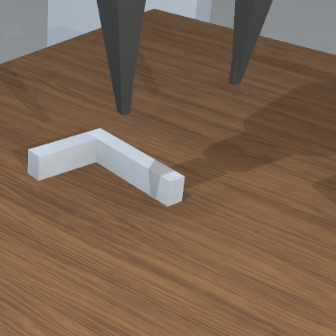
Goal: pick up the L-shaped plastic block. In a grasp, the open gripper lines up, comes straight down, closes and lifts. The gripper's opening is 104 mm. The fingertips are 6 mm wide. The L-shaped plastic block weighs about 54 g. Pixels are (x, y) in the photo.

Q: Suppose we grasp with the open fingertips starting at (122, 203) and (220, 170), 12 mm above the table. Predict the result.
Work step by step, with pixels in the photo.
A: Way in: clear.
The fingers overlap it by 11 mm from their tips.
Width at the pads: 15 mm
Once gripped, the pads press on it head-on.
Weight: about 54 g
Center of mass: (106, 161), 65 mm horizontally from the middle of where it's gripped
The pads can hold that.
Answer: It's held firmly, and lifts cleanly.
